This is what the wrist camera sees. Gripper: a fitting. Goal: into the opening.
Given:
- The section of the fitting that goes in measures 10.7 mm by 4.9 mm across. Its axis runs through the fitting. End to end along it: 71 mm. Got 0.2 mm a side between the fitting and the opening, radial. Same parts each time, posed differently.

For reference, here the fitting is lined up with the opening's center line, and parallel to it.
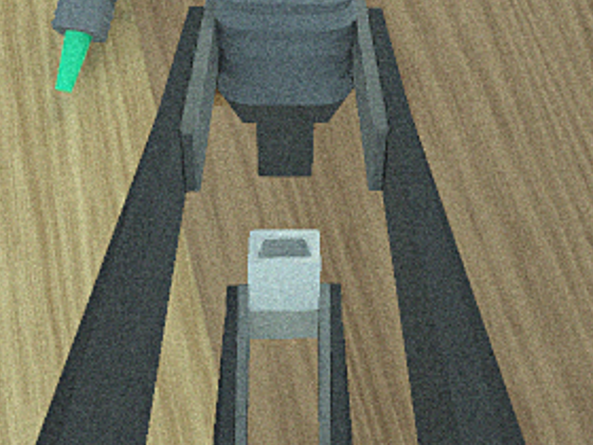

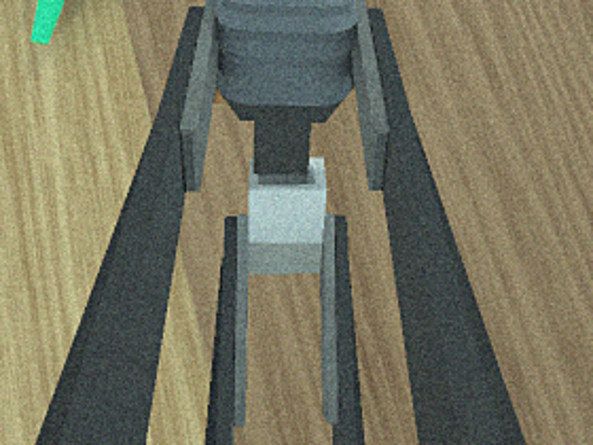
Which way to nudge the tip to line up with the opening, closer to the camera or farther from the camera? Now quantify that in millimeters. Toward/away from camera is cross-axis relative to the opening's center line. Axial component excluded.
0 mm
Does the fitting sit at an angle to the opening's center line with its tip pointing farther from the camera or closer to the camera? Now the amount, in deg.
0 degrees
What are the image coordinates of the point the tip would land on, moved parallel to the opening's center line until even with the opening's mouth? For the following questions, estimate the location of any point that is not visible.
[280, 171]
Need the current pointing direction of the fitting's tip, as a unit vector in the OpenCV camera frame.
[-0.06, 0.85, 0.52]

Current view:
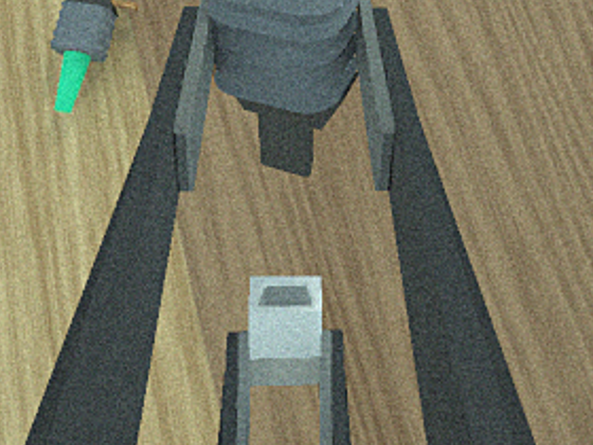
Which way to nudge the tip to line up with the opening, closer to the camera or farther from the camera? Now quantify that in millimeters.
closer, 8 mm
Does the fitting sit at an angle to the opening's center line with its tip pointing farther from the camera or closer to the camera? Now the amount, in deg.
farther, 3 degrees
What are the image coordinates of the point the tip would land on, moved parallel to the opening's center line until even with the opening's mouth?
[287, 262]
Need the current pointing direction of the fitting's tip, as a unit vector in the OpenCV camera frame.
[-0.01, 0.84, 0.55]

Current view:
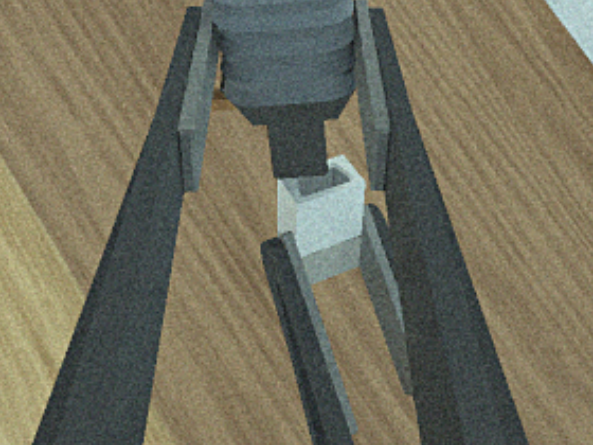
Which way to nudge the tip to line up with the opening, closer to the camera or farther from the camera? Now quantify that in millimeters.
0 mm
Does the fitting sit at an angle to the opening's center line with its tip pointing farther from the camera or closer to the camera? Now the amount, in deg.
0 degrees
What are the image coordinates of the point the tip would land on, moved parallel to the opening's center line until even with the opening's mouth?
[300, 178]
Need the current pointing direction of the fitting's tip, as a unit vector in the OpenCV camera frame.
[0.06, 0.87, 0.49]

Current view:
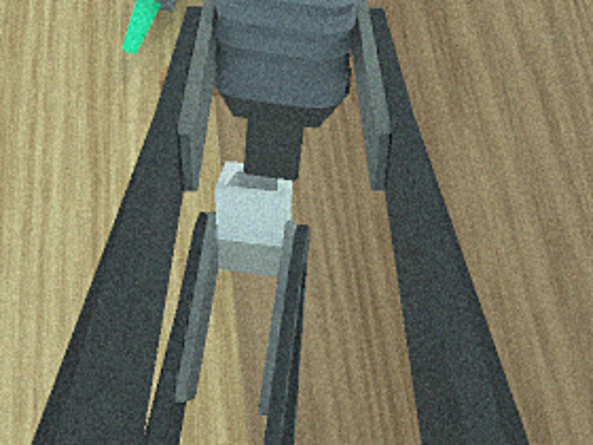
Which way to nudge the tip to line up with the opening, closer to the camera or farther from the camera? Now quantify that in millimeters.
farther, 11 mm
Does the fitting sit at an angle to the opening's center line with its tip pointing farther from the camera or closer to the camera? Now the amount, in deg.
farther, 1 degree
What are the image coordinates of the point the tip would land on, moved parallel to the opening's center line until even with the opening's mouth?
[271, 214]
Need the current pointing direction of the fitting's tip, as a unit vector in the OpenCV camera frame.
[-0.12, 0.87, 0.48]

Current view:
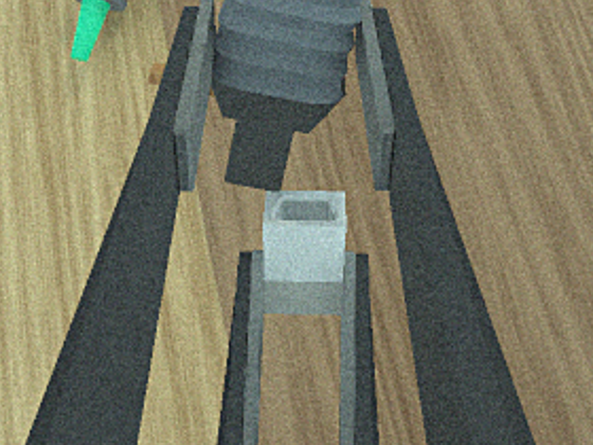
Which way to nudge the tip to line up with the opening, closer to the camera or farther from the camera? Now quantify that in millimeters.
closer, 5 mm
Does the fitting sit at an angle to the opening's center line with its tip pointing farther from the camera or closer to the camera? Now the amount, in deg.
closer, 10 degrees
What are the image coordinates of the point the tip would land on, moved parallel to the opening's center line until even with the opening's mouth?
[253, 188]
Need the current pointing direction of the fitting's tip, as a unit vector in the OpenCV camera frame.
[-0.22, 0.92, 0.33]

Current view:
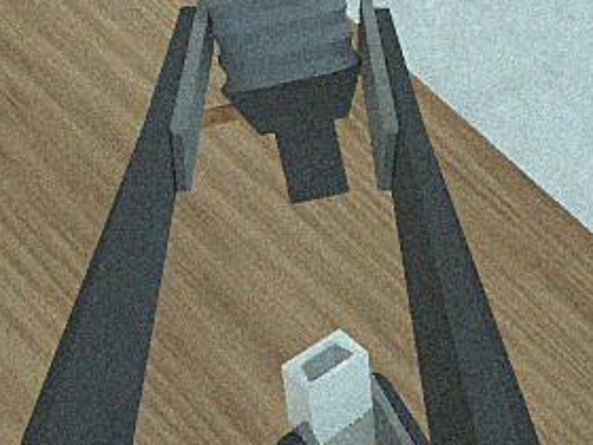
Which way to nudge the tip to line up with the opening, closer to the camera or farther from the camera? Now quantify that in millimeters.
farther, 3 mm
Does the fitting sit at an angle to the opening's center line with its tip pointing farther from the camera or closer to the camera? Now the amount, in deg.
closer, 12 degrees
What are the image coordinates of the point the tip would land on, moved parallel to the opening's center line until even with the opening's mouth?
[338, 369]
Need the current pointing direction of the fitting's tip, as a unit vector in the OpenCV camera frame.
[0.21, 0.97, 0.12]

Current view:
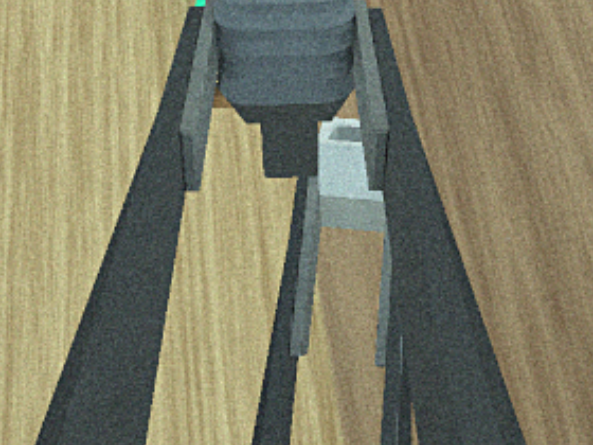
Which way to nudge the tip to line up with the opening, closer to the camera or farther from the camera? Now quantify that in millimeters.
farther, 13 mm
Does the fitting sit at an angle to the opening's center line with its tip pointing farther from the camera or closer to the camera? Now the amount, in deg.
0 degrees
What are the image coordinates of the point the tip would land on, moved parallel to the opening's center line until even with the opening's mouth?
[291, 176]
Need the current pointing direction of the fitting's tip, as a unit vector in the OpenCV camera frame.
[0.00, 0.87, 0.50]
